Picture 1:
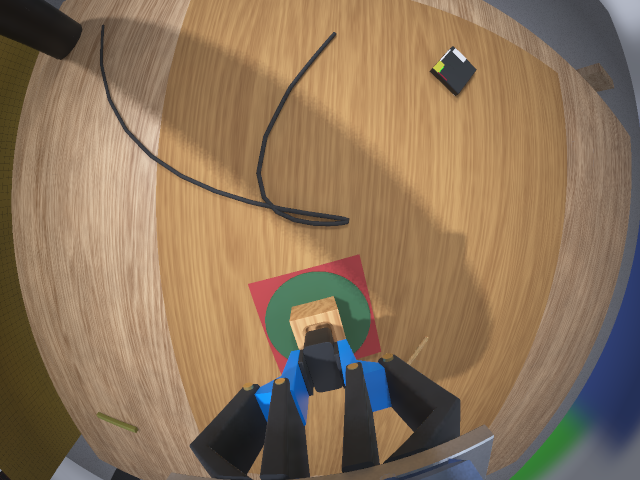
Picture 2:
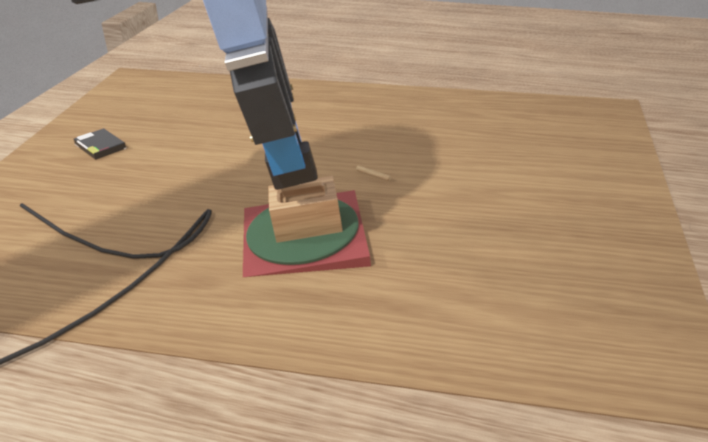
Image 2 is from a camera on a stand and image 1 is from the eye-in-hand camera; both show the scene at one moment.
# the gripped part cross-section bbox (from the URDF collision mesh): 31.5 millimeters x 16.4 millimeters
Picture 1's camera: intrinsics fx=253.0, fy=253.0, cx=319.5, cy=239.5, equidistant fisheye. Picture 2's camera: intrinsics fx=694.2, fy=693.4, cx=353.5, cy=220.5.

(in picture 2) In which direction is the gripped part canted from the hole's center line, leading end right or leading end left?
right

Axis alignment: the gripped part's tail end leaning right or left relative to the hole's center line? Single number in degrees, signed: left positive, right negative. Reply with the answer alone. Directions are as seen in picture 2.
6

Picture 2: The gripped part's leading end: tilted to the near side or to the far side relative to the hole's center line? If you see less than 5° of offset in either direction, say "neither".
neither

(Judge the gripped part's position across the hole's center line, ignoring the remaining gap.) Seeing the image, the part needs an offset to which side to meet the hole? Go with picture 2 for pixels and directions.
The right

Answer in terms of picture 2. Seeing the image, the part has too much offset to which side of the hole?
The left

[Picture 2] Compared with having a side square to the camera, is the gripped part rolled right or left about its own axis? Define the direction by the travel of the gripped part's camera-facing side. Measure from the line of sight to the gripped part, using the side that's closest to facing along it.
left
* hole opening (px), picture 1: (322, 346)
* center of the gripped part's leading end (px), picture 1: (323, 351)
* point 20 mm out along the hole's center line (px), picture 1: (324, 361)
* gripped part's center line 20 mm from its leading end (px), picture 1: (323, 365)
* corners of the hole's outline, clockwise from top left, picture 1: (303, 329), (329, 322), (340, 361), (316, 367)
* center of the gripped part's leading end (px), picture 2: (295, 179)
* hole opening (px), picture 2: (302, 192)
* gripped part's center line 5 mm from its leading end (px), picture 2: (294, 173)
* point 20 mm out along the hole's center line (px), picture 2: (297, 168)
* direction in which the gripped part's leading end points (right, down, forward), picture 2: [0.21, 0.78, 0.58]
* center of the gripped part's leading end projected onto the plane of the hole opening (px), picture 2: (298, 192)
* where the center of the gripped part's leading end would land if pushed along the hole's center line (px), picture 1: (322, 343)
